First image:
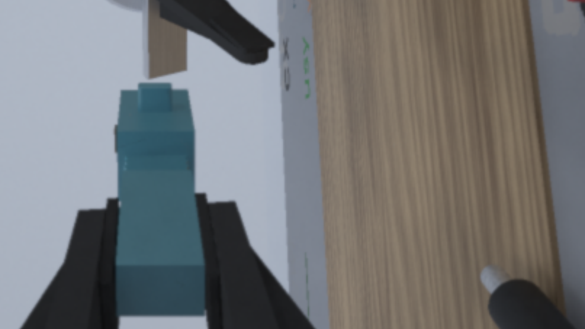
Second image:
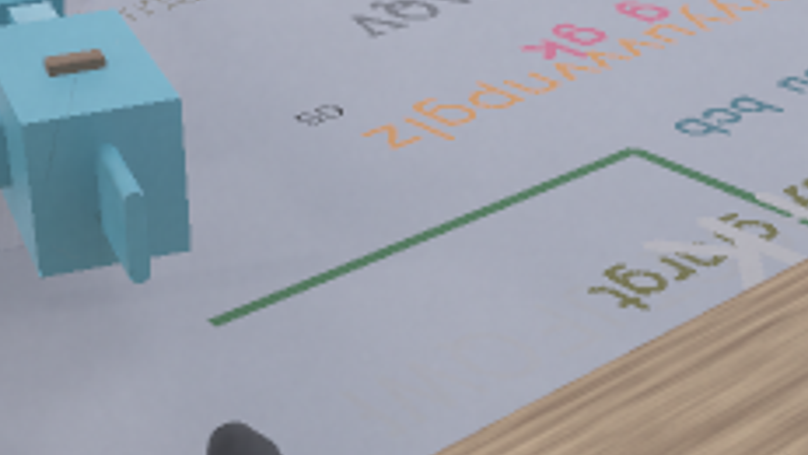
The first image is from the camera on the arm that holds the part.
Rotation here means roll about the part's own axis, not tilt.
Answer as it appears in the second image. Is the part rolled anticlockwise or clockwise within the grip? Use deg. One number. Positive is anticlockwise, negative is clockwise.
3
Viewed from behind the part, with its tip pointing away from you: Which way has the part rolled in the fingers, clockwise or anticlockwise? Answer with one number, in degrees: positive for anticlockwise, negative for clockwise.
-3
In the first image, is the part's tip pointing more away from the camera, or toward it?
Away
